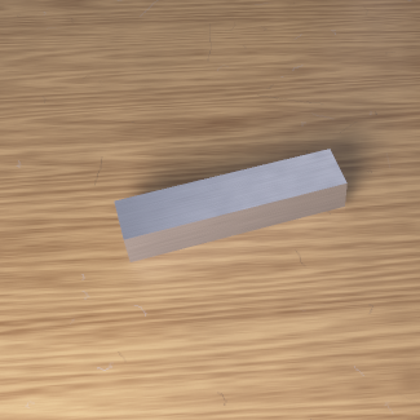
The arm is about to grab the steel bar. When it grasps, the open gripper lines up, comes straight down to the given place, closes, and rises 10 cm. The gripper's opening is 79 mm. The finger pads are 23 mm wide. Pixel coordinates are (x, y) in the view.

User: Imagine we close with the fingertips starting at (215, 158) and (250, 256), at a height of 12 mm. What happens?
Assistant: It's held firmly, and lifts cleanly.
